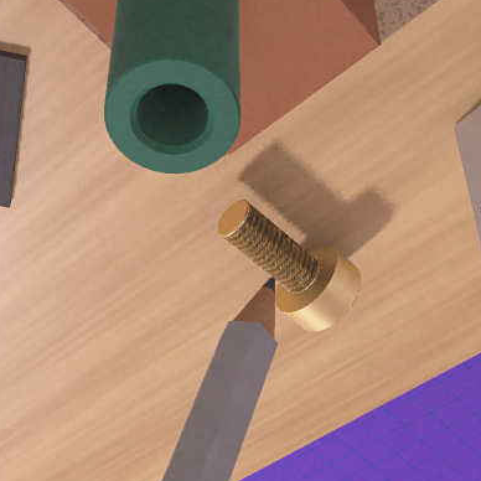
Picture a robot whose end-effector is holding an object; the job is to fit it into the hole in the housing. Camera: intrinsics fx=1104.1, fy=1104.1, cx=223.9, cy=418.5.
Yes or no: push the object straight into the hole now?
No. Swing the object's back end 15.8° right, pivoting on its leading end. Shift the object 17.1 mm left and 6.6 mm closer to the camera. Then slide it straight in.
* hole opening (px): (172, 119)
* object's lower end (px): (272, 279)
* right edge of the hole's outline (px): (208, 119)
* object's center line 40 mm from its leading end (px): (202, 463)
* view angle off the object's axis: 42.6°
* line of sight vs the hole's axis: 34.3°
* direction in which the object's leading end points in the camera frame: [0.27, -0.72, 0.64]
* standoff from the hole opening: 34.5 mm
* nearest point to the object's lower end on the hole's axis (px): (165, 247)
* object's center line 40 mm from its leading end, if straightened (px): (280, 475)
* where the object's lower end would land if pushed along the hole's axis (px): (267, 150)
